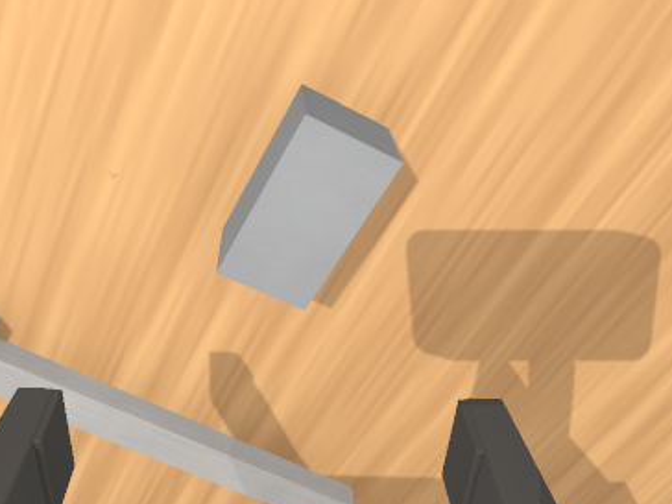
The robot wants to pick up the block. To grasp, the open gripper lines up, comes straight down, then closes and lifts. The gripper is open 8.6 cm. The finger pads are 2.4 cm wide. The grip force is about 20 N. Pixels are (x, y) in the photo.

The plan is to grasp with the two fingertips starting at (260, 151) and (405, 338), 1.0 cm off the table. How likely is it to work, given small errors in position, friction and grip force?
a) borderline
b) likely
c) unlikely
a
